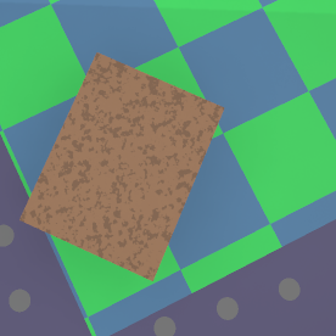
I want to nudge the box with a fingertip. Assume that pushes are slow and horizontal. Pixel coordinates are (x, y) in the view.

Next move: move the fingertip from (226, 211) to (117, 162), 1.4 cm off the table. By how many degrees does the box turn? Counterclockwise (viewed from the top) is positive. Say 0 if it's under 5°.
0
